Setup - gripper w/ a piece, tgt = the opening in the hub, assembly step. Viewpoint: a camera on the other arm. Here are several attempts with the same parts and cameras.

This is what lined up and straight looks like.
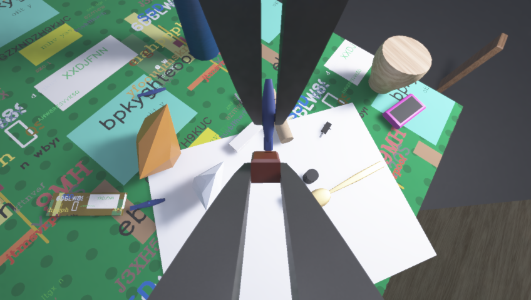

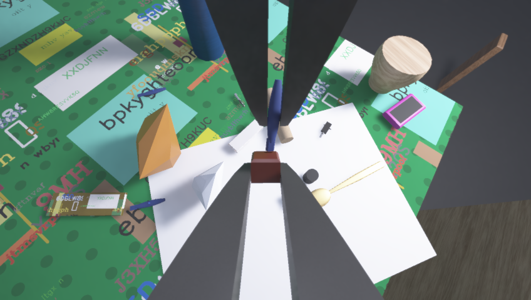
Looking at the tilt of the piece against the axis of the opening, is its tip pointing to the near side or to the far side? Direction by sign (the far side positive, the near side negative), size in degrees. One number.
+7
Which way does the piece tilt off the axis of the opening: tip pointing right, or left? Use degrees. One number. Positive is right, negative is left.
-6
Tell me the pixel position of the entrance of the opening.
(268, 152)
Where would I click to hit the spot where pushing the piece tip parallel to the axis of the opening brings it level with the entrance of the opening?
(270, 152)
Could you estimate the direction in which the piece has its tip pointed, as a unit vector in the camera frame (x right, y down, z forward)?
[-0.10, 0.92, 0.39]

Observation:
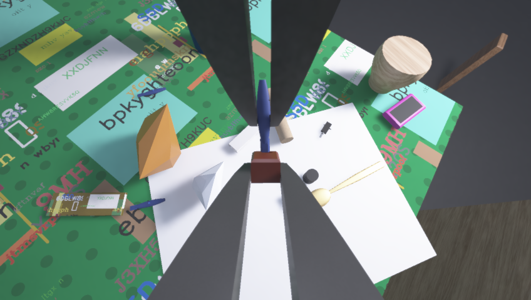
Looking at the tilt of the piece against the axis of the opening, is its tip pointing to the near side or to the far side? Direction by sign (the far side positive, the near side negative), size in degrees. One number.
0
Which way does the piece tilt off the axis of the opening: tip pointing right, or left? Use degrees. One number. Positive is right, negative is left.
+2
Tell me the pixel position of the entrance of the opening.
(268, 152)
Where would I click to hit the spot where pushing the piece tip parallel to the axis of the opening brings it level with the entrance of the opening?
(265, 152)
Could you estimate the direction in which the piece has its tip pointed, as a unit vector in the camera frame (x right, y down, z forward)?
[0.04, 0.96, 0.27]

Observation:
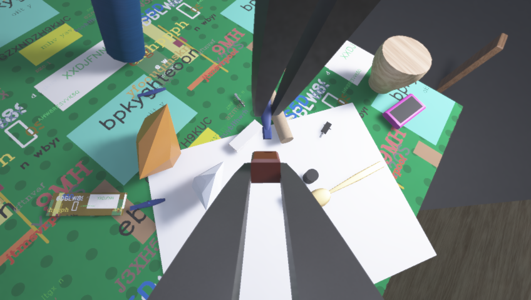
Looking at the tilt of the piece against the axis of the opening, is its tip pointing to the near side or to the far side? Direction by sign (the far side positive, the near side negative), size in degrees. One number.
-30
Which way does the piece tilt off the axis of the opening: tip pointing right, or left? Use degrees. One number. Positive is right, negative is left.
+5
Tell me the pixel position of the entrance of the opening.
(268, 152)
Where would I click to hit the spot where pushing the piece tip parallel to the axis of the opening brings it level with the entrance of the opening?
(267, 151)
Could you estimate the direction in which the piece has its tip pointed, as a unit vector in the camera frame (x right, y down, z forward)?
[0.08, 0.97, -0.25]

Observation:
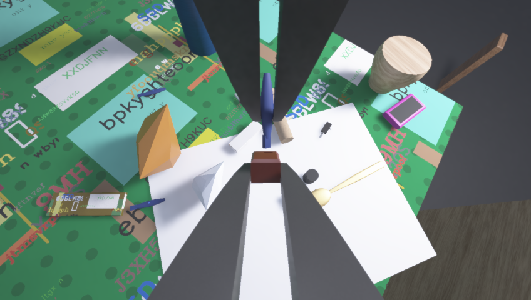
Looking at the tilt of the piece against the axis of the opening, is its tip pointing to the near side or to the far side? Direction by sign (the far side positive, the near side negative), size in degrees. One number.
+2
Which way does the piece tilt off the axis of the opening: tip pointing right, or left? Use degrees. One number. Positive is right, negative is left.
0
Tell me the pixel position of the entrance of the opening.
(268, 152)
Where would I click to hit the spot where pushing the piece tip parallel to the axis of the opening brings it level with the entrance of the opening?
(267, 153)
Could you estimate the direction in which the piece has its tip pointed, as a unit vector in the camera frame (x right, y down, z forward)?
[0.01, 0.95, 0.30]

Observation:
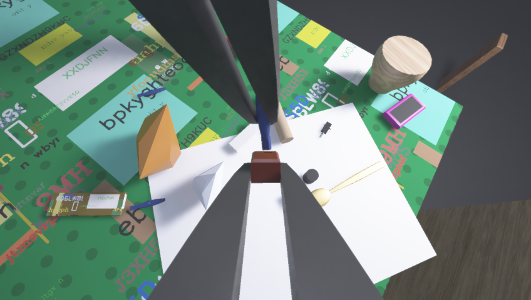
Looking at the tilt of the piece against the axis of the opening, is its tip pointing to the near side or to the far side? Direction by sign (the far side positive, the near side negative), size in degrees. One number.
-2
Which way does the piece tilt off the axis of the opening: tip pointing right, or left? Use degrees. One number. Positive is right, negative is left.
+5
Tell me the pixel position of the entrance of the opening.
(268, 152)
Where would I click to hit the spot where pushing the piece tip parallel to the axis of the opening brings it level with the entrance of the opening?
(266, 154)
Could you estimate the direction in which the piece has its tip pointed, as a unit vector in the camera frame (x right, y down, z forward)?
[0.09, 0.97, 0.23]

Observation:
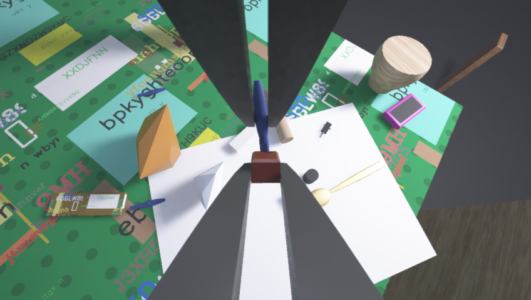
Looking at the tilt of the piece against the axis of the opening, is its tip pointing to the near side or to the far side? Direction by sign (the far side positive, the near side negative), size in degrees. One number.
+8
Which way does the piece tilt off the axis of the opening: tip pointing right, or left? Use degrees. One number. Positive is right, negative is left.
+5
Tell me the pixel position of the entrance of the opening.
(268, 152)
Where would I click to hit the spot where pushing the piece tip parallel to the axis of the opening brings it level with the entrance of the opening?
(264, 152)
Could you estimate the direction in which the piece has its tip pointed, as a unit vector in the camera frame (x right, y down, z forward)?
[0.10, 0.91, 0.39]

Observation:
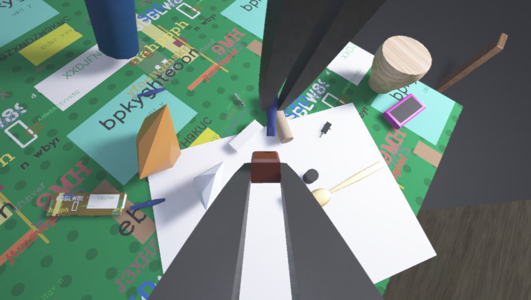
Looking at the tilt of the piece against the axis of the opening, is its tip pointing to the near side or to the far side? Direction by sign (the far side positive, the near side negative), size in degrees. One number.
-7
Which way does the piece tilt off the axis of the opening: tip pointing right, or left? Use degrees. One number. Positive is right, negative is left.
-1
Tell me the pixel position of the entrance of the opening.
(268, 152)
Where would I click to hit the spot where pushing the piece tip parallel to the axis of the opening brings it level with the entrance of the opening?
(271, 149)
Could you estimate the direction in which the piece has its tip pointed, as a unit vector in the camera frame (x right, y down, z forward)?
[-0.01, 0.99, 0.15]
